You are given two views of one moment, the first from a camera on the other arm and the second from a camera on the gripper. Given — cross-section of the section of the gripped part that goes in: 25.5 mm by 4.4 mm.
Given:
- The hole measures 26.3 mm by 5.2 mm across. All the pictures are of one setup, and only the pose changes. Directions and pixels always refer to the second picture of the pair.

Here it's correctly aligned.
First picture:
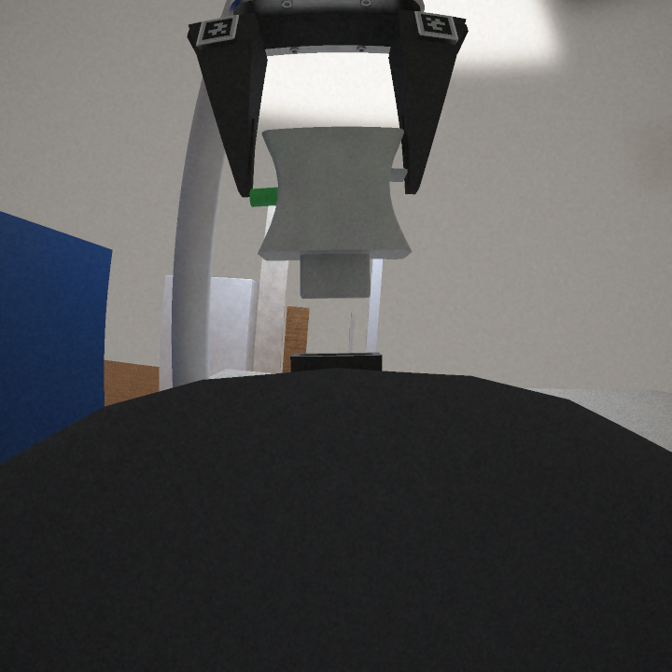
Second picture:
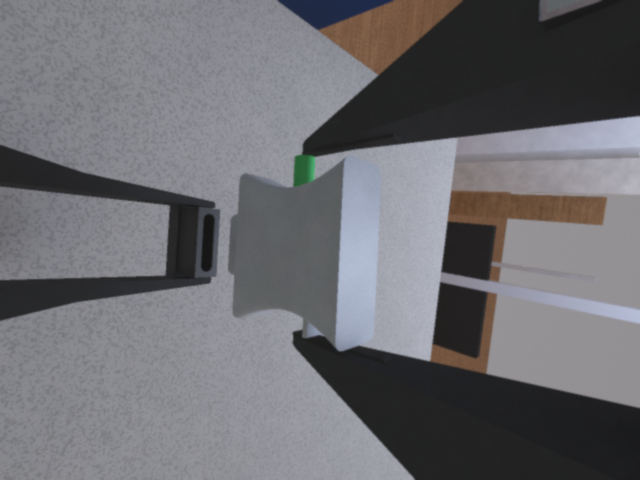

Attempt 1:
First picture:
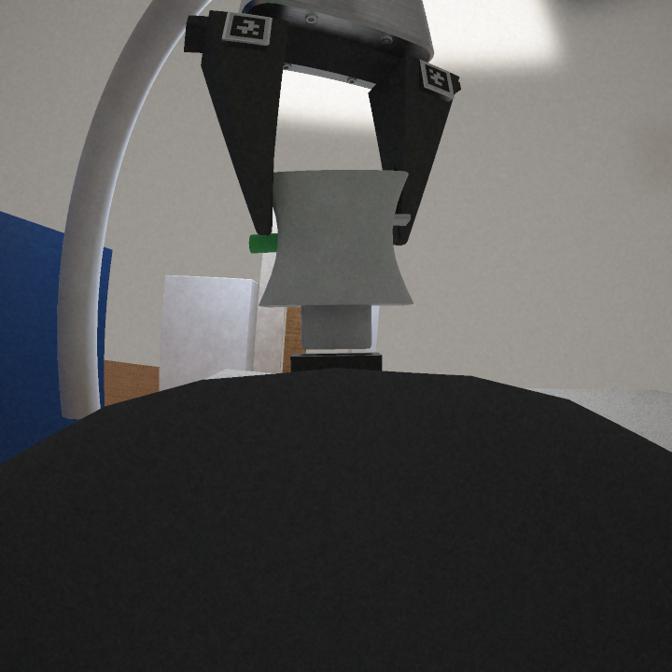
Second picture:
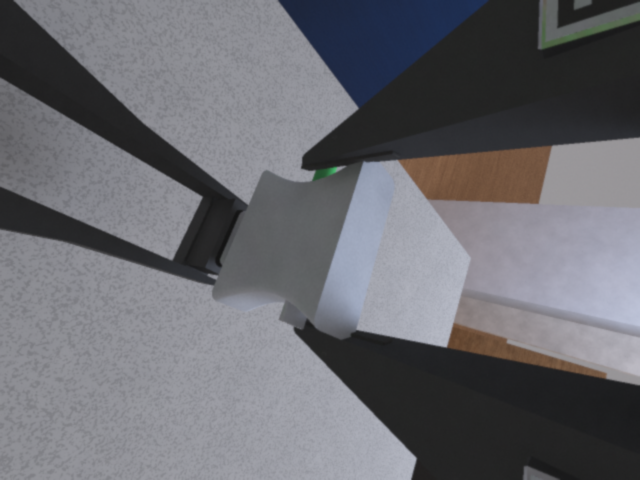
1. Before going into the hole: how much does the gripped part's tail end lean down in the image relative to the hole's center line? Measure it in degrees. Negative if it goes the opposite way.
0
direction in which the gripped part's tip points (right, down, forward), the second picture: [-0.74, -0.02, 0.67]
